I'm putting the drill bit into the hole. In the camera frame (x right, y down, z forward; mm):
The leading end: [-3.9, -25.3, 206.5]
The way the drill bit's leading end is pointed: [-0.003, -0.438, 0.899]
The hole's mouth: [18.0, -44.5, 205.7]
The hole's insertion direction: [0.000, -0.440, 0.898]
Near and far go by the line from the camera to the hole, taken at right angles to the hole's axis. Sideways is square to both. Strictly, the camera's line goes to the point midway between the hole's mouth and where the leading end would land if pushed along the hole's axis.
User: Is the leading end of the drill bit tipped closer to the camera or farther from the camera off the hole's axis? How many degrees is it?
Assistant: 0°
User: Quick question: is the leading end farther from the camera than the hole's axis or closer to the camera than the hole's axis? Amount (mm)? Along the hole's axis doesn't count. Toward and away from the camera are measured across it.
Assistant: farther, 15.0 mm
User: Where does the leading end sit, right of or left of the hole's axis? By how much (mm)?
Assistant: left, 23.8 mm
